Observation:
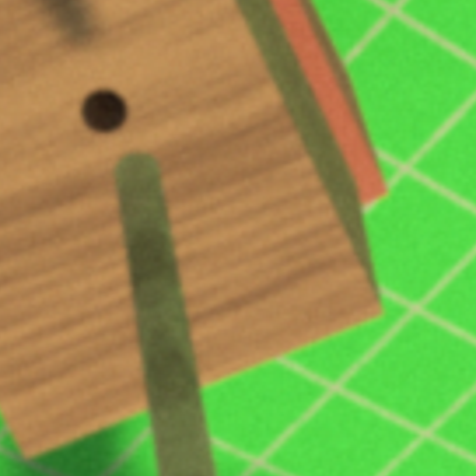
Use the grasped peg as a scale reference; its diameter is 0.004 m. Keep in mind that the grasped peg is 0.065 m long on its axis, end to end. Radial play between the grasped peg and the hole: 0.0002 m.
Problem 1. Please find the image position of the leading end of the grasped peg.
(137,171)
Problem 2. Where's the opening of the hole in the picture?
(104,111)
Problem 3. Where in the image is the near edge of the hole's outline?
(108,89)
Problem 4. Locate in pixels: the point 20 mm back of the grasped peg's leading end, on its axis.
(161,319)
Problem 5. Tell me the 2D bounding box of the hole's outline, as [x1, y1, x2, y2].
[80, 88, 128, 133]
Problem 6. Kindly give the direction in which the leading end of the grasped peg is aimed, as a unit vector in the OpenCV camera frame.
[-0.10, -0.45, 0.89]
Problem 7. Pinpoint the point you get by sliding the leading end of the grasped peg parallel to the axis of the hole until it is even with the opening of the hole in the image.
(143,124)
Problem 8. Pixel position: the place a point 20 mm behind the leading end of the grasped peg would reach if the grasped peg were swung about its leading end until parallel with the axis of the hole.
(123,271)
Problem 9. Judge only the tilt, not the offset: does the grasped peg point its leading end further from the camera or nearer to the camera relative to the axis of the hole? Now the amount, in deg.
11.0° nearer
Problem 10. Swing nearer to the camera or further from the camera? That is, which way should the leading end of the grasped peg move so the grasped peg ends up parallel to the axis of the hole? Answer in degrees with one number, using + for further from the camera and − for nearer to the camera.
11.0
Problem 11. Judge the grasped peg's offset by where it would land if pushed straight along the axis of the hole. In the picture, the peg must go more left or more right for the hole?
More left
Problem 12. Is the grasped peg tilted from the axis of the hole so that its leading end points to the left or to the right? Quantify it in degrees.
10.1° left
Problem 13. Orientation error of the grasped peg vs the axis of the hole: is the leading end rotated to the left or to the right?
left
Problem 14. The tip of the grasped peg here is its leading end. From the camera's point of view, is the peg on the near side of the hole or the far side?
The far side.
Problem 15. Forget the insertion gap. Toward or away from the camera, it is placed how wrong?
Too far away from the camera
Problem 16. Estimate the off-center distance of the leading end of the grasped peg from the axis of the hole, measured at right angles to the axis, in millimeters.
4
